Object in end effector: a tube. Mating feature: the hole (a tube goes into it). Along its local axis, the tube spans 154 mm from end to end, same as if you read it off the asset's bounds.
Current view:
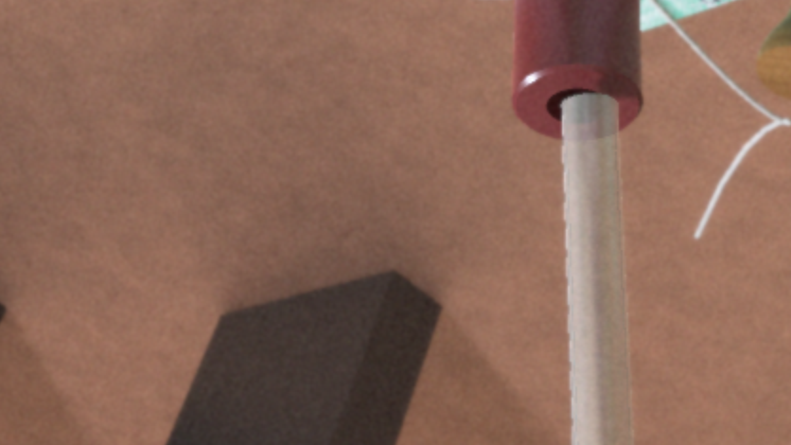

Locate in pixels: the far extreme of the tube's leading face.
x=589, y=115

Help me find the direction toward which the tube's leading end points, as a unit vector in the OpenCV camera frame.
[-0.03, -0.89, 0.45]

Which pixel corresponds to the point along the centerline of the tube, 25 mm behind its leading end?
x=601, y=388

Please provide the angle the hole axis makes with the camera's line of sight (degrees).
54.9 deg

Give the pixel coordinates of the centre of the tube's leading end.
x=589, y=104

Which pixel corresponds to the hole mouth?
x=577, y=106

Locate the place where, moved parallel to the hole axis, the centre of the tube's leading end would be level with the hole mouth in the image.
x=589, y=82

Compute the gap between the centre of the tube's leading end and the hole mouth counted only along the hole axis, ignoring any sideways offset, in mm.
2 mm

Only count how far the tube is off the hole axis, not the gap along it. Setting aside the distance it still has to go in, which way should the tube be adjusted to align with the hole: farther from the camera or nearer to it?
Farther

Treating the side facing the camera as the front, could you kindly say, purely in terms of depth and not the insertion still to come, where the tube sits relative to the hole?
In front of it

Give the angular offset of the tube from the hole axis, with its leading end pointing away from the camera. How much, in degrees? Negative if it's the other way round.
-12.1

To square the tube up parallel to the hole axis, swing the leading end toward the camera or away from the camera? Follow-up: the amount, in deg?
Away, 12.1 deg

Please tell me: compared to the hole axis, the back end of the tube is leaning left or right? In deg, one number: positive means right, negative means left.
+1.9

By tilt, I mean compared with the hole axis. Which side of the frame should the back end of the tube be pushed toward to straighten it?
Left
